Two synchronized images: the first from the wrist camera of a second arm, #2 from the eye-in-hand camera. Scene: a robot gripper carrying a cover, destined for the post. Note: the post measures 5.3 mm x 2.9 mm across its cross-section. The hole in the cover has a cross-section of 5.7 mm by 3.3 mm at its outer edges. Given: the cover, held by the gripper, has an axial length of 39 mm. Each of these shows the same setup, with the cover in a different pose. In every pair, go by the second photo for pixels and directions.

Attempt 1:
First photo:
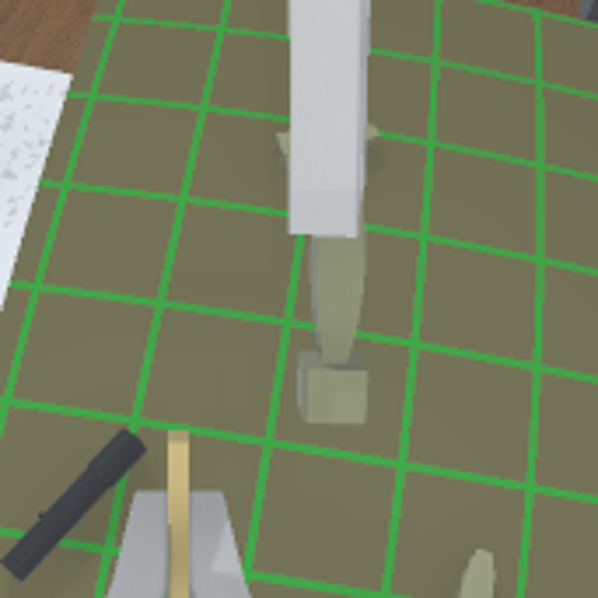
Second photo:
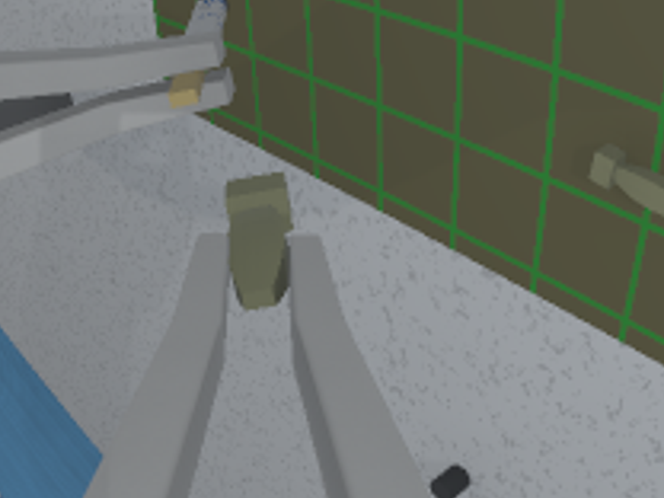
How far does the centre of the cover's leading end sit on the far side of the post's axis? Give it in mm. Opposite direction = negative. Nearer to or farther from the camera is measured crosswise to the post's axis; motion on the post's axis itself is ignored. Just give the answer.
17.6

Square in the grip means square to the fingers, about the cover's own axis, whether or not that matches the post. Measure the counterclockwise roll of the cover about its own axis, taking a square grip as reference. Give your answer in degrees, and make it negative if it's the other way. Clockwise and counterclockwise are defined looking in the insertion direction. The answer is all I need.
11.1

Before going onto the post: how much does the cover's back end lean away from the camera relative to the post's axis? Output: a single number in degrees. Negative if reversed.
-0.4

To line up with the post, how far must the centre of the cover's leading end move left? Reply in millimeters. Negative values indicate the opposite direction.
17.3

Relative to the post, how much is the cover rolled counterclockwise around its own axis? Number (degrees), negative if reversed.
-1.9
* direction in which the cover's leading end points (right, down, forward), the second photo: [0.01, -0.46, 0.89]

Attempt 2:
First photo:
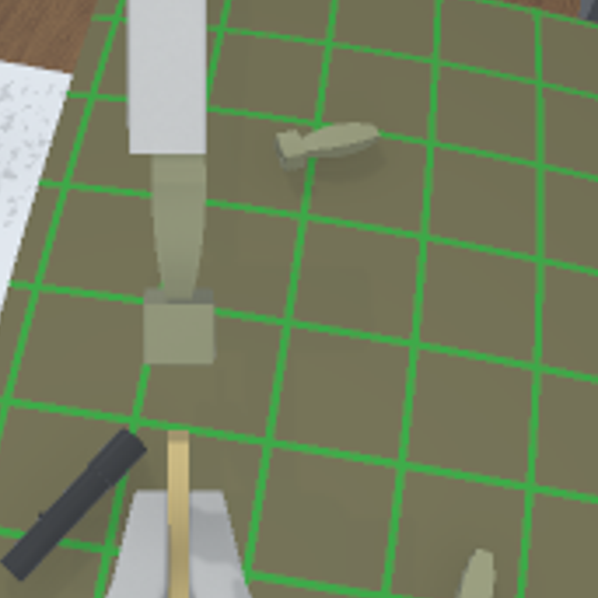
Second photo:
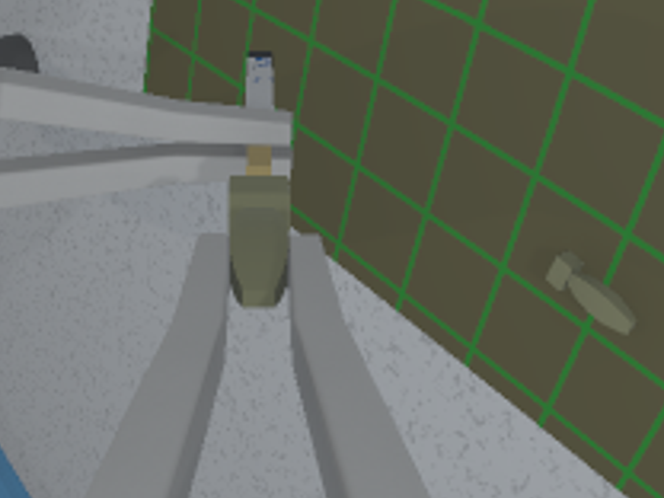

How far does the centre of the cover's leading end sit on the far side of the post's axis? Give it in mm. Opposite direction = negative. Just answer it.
0.0

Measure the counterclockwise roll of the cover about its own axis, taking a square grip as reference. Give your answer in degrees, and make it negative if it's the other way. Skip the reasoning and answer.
0.0

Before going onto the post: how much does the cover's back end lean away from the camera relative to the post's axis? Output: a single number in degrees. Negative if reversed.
0.0

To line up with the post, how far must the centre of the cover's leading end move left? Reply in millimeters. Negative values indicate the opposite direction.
0.0

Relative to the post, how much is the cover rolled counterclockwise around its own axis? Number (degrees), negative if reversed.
0.0
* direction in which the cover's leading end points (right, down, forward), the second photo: [0.01, -0.46, 0.89]

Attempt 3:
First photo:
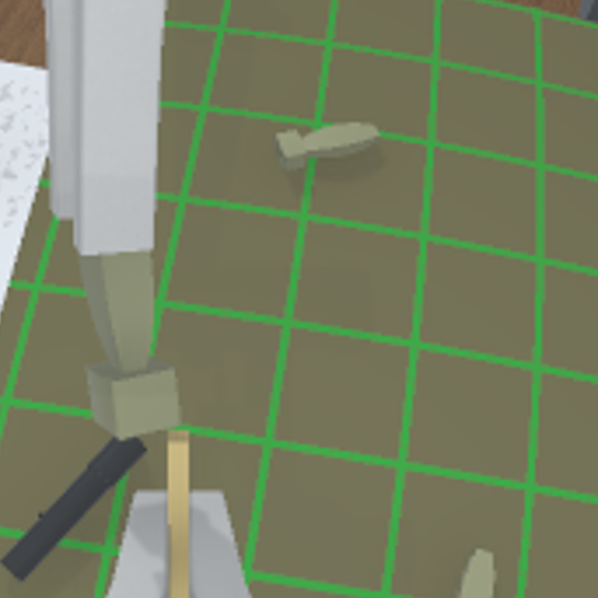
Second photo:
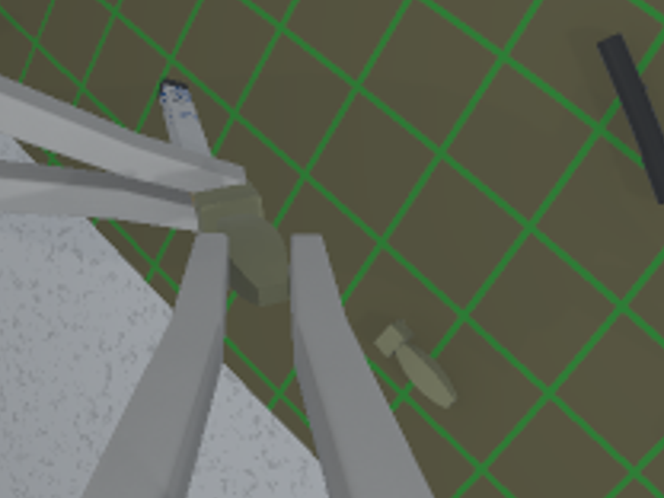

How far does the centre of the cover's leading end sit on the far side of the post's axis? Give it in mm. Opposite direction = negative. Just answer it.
-5.0

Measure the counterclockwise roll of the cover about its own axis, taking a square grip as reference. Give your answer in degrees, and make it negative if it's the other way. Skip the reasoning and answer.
6.6

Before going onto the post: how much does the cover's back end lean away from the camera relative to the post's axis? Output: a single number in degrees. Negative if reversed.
-5.4

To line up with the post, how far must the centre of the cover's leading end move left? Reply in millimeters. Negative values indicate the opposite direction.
3.1

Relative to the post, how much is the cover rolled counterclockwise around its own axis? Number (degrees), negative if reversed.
22.7
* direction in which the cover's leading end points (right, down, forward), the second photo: [-0.23, -0.38, 0.90]

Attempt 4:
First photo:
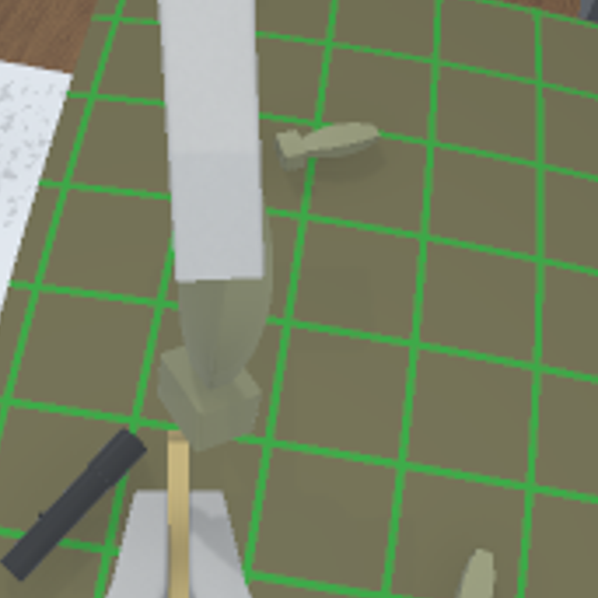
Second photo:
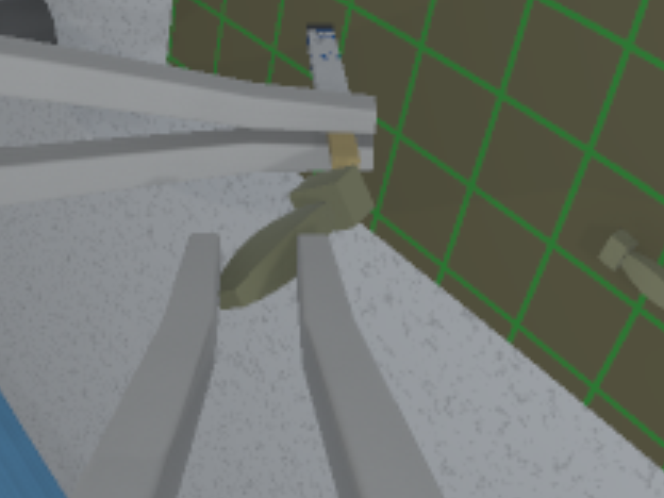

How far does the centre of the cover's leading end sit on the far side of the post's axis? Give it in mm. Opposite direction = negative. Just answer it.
3.3

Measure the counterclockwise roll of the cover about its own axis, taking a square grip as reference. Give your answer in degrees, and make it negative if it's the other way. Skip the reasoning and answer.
30.6

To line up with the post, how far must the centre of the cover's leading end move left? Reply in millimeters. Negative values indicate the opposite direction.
-1.7

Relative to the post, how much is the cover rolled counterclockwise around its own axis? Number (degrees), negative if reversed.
29.1
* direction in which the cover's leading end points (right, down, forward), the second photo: [0.54, -0.49, 0.68]

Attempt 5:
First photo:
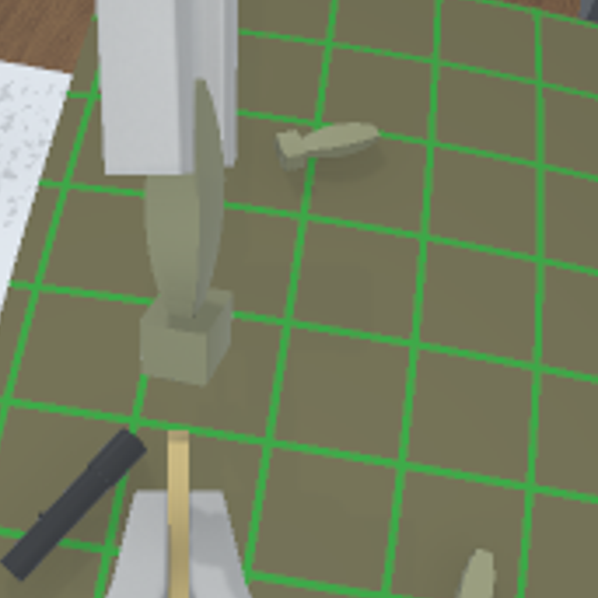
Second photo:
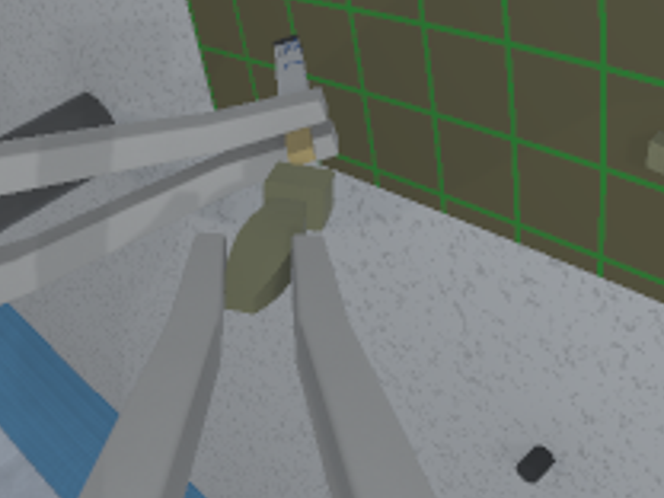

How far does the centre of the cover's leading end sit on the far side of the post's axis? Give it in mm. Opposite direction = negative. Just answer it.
1.2

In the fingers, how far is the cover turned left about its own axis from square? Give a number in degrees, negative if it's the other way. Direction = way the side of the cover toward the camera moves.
1.0

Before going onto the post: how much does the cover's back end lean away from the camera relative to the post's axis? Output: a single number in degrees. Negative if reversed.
3.6

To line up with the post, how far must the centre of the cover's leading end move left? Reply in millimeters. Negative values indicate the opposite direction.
0.0

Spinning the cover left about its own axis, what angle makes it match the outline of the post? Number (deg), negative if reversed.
19.8
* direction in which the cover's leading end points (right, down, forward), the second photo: [0.32, -0.53, 0.78]
